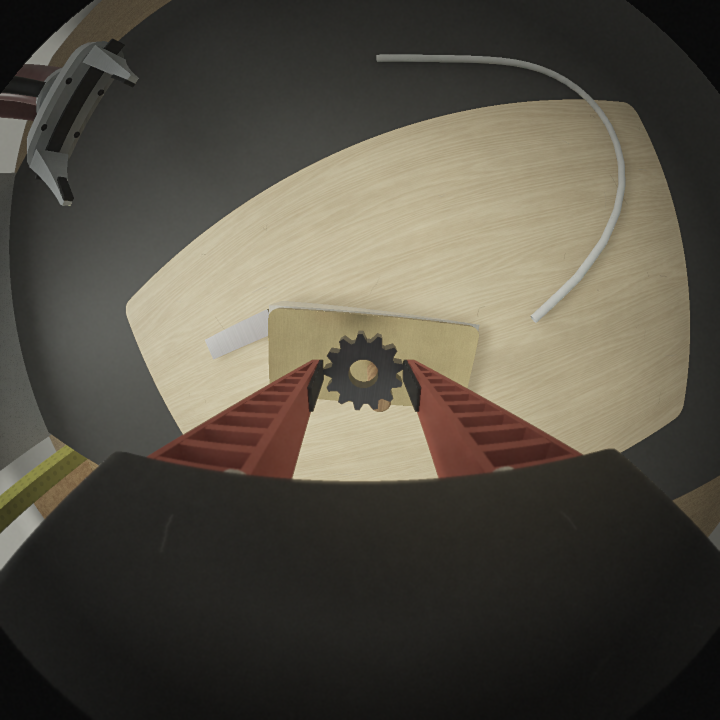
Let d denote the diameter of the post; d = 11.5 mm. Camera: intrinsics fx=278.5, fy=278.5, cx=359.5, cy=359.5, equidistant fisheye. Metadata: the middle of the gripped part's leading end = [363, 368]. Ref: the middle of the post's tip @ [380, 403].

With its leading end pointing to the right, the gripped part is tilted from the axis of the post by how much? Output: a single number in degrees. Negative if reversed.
+1.9

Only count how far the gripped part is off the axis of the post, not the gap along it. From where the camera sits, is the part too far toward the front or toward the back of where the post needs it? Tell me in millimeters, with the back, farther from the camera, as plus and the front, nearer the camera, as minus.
-25.6 mm

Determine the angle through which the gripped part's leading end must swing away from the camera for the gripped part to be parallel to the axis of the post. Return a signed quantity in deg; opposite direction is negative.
-4.2

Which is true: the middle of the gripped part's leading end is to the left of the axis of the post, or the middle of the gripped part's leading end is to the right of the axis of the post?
Left

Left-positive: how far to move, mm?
-6.0 mm

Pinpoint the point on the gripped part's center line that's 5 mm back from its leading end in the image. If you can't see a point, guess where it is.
[363, 371]

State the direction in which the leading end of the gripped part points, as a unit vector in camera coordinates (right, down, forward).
[0.04, -0.27, 0.96]

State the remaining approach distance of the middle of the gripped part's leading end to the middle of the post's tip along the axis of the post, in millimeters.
13.2 mm

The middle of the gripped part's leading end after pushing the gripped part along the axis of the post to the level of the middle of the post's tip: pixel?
[363, 358]

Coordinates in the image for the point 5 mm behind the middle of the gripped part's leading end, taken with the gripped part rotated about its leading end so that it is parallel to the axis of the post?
[364, 372]

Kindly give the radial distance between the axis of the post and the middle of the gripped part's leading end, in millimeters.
26.3 mm
